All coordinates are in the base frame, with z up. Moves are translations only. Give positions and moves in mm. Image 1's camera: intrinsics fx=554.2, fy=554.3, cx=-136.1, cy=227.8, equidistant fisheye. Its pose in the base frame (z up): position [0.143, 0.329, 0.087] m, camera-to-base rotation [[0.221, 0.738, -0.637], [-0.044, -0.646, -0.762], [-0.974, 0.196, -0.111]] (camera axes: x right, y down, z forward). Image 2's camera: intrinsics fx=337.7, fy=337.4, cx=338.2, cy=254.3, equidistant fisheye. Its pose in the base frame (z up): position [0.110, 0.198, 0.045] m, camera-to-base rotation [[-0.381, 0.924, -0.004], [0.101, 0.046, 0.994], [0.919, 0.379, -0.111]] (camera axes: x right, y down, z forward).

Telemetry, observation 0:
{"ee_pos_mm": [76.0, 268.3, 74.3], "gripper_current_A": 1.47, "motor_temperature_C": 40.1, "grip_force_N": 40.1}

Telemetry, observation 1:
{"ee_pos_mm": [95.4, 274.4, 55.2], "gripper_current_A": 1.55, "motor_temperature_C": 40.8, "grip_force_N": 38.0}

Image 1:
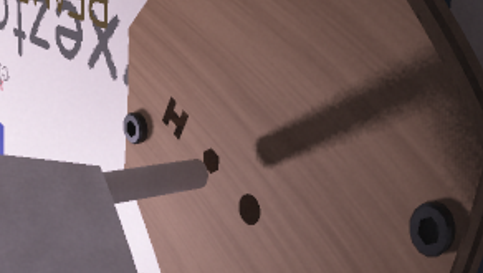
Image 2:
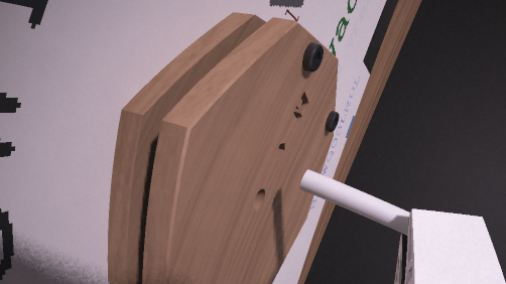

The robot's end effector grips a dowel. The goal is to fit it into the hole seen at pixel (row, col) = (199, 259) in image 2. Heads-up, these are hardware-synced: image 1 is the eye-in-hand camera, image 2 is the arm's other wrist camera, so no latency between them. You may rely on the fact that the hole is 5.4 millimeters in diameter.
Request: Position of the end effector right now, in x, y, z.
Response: [95.4, 274.4, 55.2]
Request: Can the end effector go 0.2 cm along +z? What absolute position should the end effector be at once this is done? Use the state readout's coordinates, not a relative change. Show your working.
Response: Now at [95.4, 274.4, 55.2]
Move by [0.0, 0.0, 2.0]
x: 95.4 + 0.0 = 95.4
y: 274.4 + 0.0 = 274.4
z: 55.2 + 2.0 = 57.2
Answer: [95.4, 274.4, 57.2]
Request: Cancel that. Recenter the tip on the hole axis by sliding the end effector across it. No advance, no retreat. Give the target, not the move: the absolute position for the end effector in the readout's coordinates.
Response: [103.7, 272.4, 55.2]
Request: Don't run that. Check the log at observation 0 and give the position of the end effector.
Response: [76.0, 268.3, 74.3]
